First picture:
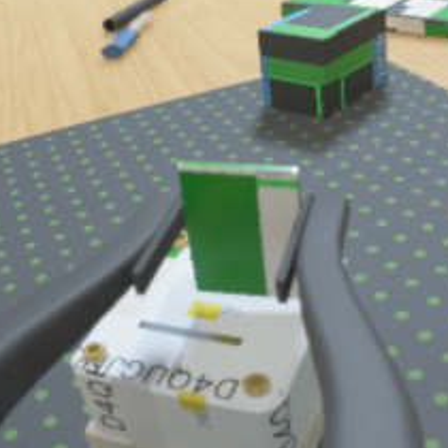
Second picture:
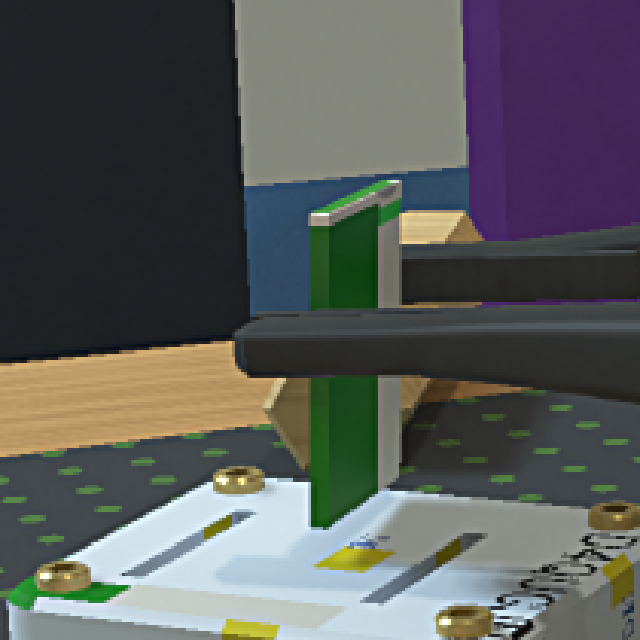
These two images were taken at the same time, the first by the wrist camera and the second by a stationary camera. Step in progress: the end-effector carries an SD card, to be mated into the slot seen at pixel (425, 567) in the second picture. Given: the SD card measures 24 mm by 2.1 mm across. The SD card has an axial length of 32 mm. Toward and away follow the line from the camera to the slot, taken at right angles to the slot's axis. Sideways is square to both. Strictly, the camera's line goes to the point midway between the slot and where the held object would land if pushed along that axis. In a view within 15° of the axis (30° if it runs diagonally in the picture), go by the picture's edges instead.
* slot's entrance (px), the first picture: (189, 333)
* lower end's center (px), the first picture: (250, 293)
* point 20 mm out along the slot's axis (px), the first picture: (170, 255)
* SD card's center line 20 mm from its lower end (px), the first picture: (242, 217)
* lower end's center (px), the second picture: (355, 502)
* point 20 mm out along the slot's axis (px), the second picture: (416, 371)
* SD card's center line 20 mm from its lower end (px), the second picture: (356, 311)
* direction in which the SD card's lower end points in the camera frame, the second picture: [0.00, 0.99, 0.14]
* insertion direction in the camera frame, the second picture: [0.05, 0.98, 0.18]
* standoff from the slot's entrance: 2.8 mm
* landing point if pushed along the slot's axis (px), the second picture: (356, 529)
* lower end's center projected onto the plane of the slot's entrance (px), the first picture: (252, 303)

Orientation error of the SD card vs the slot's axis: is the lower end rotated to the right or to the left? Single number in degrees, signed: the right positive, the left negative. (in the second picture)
-3

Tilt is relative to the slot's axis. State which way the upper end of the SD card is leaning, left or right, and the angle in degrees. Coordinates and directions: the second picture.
Right, 3 degrees

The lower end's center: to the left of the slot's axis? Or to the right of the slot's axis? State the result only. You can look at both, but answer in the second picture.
left

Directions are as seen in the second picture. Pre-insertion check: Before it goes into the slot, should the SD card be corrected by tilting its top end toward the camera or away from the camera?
Its top end should be tilted 2° toward the camera.

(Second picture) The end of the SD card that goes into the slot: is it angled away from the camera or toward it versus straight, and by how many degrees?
Toward the camera, 2°

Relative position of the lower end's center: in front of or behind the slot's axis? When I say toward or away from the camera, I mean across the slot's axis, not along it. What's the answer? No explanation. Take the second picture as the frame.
behind

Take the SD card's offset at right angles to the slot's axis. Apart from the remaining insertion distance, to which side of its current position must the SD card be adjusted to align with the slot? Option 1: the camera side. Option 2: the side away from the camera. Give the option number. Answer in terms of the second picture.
1

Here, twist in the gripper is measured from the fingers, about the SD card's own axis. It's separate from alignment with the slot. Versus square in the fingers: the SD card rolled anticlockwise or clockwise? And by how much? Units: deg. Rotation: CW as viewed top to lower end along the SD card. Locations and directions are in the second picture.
0°

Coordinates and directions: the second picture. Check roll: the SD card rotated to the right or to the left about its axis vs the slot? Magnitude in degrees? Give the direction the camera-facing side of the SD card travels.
9° right

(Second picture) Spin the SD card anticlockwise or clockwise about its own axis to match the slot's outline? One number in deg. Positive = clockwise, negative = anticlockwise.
9

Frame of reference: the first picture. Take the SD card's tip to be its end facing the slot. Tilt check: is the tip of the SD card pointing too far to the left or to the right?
left

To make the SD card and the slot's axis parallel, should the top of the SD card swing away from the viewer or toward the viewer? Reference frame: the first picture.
away

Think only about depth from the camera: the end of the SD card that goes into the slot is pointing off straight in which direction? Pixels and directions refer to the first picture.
Away from the camera

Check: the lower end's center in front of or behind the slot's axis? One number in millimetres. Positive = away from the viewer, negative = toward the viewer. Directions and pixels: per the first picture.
6.1
